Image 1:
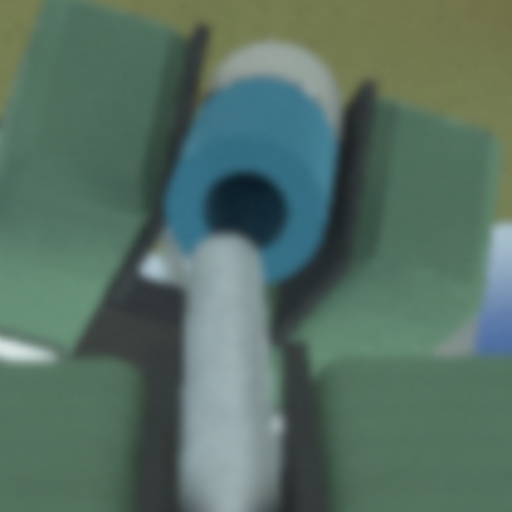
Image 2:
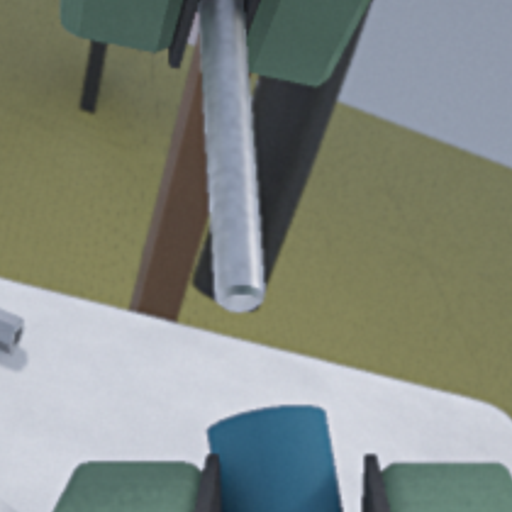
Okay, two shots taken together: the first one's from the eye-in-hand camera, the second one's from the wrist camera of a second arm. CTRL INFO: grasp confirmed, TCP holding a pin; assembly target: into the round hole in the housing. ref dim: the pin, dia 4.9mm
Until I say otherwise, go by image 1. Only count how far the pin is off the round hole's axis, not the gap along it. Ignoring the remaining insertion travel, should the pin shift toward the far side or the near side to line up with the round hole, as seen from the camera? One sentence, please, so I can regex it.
It should shift toward the far side.
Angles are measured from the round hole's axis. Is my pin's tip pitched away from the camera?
Yes.
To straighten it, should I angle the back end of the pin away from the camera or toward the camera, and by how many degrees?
Away from the camera, 4 degrees
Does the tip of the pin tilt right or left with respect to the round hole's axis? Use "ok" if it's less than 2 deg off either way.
Left
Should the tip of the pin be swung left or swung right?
It should be swung right.
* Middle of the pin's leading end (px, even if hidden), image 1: (224, 266)
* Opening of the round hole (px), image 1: (245, 212)
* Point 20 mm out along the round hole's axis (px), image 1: (213, 331)
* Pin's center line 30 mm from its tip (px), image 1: (228, 481)
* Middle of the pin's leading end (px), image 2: (240, 303)
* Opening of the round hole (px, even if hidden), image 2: (266, 423)
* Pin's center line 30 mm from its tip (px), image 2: (223, 39)
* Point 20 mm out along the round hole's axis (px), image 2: (233, 228)
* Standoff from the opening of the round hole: 13 mm
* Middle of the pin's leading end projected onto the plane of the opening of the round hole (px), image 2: (261, 426)
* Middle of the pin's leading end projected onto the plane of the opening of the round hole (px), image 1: (244, 196)
